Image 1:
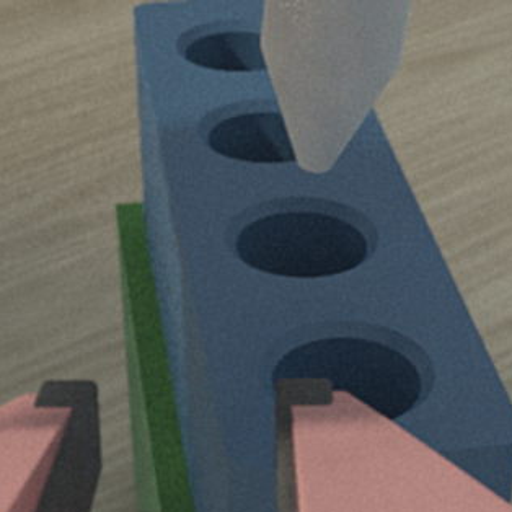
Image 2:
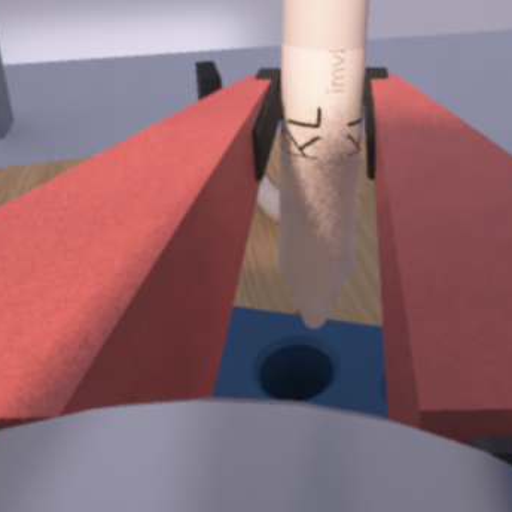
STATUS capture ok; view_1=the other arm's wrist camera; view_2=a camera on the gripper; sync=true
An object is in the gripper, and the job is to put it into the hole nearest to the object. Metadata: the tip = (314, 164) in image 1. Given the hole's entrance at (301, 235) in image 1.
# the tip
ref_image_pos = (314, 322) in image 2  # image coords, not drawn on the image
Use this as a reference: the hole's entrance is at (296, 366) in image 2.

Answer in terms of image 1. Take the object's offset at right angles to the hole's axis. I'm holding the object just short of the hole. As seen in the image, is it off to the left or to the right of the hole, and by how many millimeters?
To the right, 2 mm

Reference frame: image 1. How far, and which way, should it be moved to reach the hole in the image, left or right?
2 mm left

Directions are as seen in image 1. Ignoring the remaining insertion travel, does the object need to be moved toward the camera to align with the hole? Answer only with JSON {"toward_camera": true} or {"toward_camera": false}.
{"toward_camera": false}

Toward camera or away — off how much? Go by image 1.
6 mm toward the camera.

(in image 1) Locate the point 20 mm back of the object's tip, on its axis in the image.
(330, 50)

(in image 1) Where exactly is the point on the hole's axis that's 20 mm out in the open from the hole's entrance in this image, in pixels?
(305, 132)

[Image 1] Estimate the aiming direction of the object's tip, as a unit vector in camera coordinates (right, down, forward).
[-0.11, 0.75, 0.65]

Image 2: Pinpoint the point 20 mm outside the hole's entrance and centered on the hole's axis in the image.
(294, 313)

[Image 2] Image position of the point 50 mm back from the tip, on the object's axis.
(319, 165)

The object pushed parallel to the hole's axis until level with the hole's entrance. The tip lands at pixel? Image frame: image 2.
(314, 367)

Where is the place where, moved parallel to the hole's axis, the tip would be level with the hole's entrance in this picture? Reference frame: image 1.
(311, 252)

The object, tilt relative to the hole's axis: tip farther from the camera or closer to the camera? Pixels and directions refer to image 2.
Closer

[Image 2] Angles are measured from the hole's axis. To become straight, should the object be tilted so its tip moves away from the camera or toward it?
It should be tilted so its tip moves away from the camera.
